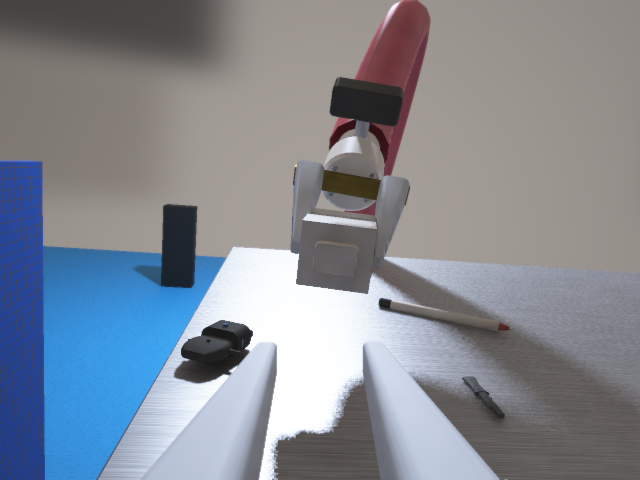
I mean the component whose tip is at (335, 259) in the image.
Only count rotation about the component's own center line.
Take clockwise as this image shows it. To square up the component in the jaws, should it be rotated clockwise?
Yes
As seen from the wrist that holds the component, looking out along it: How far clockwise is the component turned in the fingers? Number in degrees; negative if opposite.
3
